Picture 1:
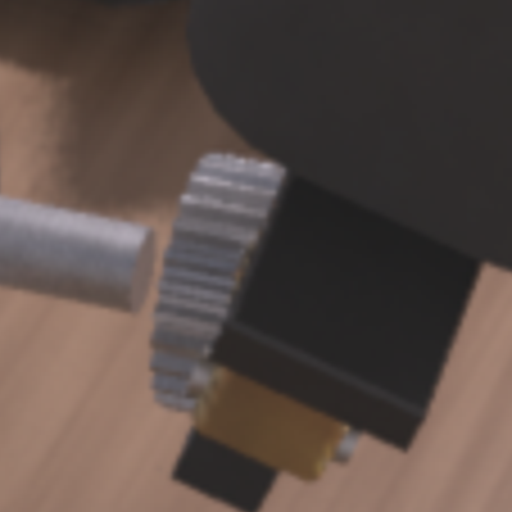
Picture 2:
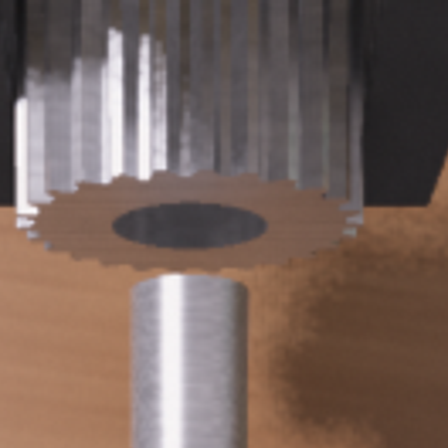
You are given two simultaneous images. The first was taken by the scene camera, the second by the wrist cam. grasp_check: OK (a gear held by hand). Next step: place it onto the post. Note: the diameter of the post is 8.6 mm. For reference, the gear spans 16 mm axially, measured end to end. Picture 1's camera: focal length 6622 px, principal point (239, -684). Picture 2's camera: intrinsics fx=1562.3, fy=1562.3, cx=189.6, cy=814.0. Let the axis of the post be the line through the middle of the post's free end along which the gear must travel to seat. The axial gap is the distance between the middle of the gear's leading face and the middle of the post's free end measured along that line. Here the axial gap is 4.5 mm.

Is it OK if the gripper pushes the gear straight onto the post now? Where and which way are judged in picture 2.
Yes. It's lined up and straight, so push it straight on.
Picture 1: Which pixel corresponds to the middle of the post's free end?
(143, 271)
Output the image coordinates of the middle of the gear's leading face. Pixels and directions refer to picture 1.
(187, 280)
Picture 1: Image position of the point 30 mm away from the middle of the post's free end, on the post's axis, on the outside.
(439, 332)
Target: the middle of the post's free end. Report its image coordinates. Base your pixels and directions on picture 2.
(189, 290)
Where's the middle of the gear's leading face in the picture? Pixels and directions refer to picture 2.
(189, 227)
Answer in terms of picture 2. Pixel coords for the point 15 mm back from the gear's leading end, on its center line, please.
(189, 13)
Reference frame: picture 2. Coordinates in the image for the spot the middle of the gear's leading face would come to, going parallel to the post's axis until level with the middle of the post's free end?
(189, 290)
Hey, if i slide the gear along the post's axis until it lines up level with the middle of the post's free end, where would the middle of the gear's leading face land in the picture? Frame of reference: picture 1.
(143, 271)
